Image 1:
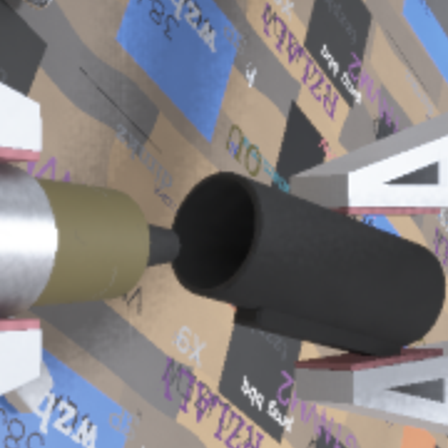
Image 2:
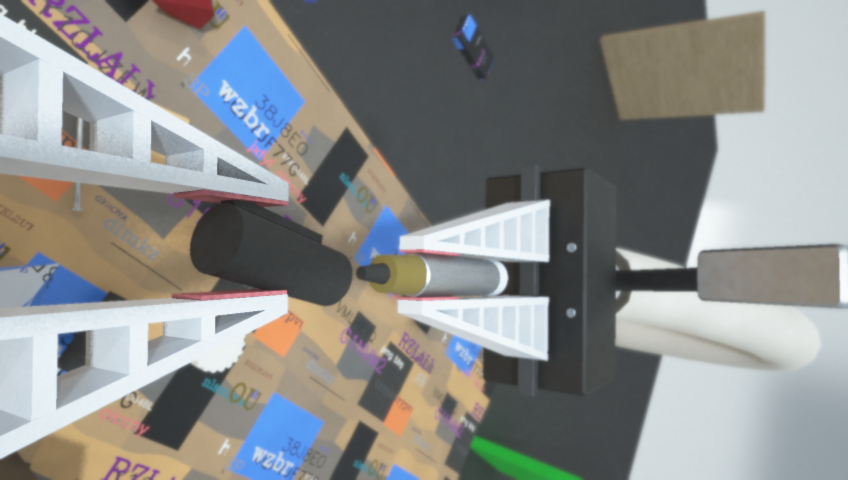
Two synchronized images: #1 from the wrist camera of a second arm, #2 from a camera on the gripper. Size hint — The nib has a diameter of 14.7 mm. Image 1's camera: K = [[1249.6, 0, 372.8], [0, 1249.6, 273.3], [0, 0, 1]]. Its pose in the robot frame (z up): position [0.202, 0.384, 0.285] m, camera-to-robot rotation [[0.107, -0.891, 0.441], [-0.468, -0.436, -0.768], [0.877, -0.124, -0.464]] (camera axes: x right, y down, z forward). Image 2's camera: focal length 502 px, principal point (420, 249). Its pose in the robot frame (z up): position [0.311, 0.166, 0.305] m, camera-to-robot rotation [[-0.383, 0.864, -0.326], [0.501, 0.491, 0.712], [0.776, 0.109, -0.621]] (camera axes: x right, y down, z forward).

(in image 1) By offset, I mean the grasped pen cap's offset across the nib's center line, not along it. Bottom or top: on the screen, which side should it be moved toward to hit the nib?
bottom
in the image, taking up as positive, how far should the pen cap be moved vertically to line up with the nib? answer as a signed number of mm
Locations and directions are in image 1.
-1.9 mm
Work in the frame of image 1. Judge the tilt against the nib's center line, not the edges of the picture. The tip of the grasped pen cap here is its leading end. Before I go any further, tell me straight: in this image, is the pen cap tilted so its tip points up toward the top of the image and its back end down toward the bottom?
Yes
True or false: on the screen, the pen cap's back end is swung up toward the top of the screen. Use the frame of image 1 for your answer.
False
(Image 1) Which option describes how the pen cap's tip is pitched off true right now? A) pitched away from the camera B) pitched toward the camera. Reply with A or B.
A
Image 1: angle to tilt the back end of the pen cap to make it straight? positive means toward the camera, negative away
-8°
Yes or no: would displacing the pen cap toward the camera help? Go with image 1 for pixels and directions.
Yes
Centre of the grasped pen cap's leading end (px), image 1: (212, 232)
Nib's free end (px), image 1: (166, 245)
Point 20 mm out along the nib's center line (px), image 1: (259, 248)
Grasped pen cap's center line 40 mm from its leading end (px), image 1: (387, 290)
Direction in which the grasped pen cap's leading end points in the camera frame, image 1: [-0.60, -0.20, -0.77]
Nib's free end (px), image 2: (360, 272)
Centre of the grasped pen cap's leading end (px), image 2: (329, 278)
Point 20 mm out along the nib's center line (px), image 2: (314, 271)
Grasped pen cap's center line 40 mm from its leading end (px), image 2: (228, 242)
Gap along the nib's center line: 12.0 mm
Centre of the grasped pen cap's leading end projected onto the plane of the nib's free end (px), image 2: (356, 279)
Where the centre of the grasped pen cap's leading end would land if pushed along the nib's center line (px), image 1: (154, 230)
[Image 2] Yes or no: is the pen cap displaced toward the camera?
No
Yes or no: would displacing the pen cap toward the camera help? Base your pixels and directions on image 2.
Yes
